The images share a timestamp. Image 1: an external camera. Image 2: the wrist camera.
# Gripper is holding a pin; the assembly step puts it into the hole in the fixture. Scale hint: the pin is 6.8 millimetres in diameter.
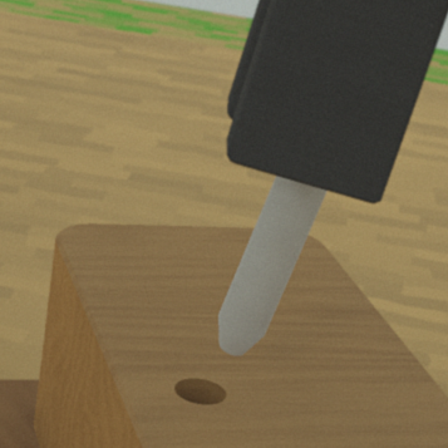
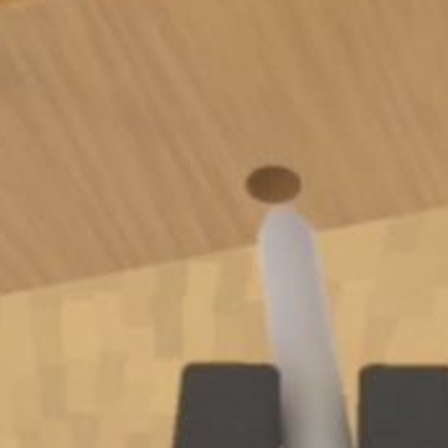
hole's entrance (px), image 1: (200, 391)
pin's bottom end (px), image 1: (231, 347)
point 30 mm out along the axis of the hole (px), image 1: (231, 191)
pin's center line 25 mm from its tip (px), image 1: (296, 194)
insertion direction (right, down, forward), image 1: [-0.12, 0.94, 0.31]
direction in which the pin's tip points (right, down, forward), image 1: [-0.31, 0.86, 0.41]
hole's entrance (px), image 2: (273, 185)
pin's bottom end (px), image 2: (282, 216)
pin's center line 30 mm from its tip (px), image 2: (311, 401)
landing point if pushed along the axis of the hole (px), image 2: (282, 167)
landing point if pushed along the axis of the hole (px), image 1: (223, 399)
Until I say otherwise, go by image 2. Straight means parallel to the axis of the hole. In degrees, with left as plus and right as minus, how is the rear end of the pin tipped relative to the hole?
-6°
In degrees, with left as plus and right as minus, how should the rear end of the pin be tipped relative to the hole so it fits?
+6°
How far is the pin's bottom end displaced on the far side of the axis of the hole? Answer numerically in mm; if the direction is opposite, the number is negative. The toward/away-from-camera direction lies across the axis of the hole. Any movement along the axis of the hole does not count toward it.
-3.3
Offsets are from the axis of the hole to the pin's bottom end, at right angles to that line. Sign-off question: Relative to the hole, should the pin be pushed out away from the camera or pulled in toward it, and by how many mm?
Out away from the camera, 3.3 mm
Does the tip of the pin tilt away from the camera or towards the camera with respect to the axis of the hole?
away
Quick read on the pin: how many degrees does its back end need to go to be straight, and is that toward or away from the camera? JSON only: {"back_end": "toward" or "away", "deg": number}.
{"back_end": "away", "deg": 12}
